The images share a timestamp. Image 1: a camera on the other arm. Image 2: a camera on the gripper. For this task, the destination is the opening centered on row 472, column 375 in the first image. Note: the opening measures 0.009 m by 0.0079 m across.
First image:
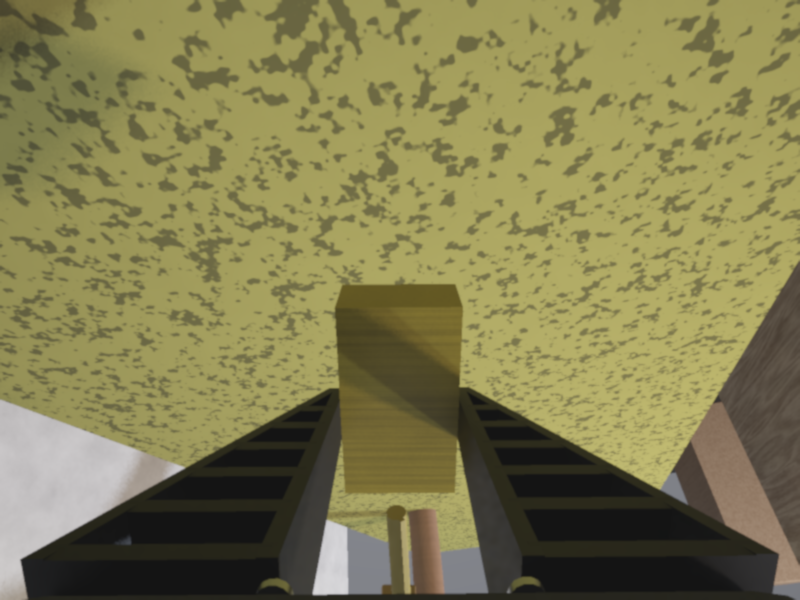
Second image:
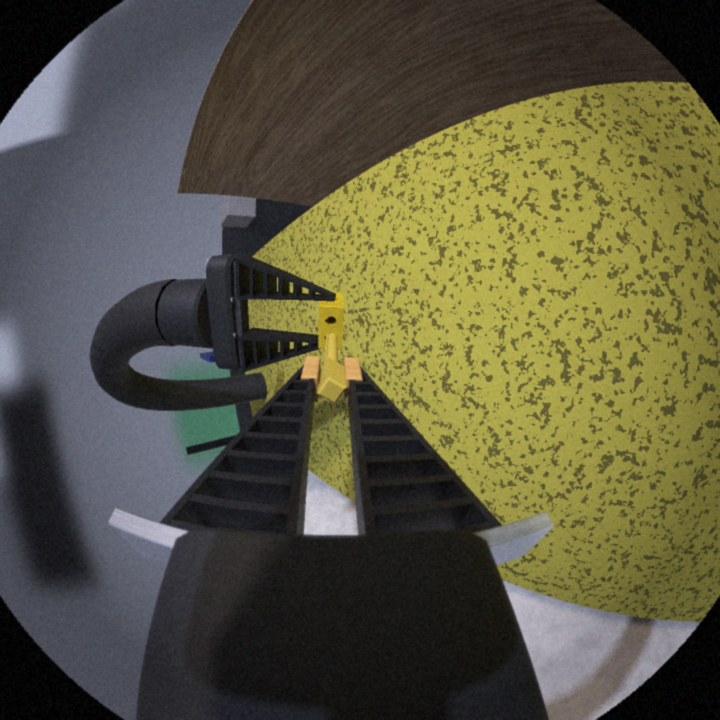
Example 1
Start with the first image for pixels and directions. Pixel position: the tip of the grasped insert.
(396, 512)

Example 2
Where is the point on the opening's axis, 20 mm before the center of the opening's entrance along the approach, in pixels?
(377, 518)

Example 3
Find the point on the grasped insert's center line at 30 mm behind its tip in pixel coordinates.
(400, 574)

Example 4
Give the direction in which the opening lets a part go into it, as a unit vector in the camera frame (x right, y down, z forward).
[0.00, -0.93, -0.36]

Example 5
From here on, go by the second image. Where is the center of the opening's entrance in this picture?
(330, 338)

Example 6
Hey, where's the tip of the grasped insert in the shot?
(332, 337)

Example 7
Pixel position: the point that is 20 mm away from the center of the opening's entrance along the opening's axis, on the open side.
(330, 347)

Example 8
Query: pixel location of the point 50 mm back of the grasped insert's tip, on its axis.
(332, 364)

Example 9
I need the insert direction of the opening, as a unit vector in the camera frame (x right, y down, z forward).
[-0.08, -0.41, 0.91]

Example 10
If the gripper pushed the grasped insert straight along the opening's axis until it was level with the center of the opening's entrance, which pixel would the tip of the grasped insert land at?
(332, 330)

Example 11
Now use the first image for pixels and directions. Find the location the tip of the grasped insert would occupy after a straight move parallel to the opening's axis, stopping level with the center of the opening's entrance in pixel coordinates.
(395, 469)

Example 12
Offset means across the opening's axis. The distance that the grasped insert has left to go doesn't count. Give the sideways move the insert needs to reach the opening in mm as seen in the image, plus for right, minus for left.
-7 mm

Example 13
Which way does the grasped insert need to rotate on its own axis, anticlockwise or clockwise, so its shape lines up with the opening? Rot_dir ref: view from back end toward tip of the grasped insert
Anticlockwise

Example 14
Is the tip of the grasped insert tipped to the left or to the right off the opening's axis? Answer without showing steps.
Left

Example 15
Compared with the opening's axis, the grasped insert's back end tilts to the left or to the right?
Right
